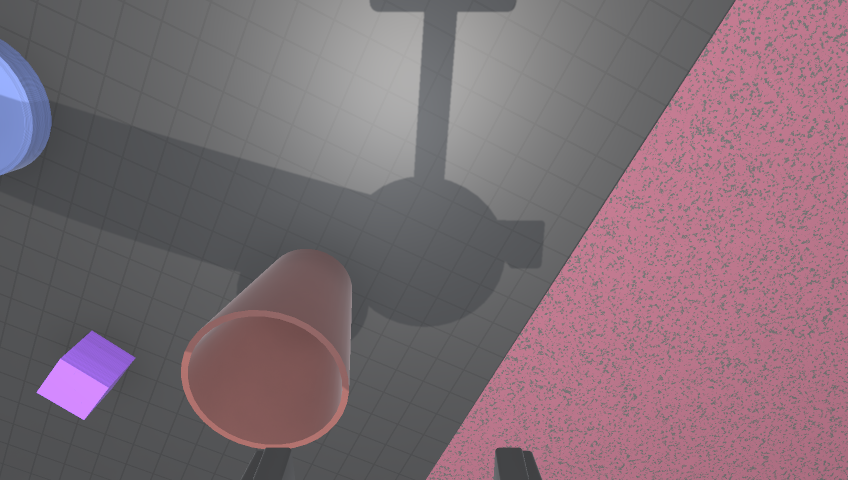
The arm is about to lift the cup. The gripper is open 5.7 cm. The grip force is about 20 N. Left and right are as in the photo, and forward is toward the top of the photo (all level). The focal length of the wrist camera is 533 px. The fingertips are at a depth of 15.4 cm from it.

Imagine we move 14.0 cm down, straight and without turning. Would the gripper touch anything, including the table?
No.

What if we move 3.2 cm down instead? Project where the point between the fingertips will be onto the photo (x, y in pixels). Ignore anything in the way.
[399, 405]

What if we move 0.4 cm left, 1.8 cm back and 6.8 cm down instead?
[395, 386]

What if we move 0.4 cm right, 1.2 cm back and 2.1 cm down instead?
[411, 458]
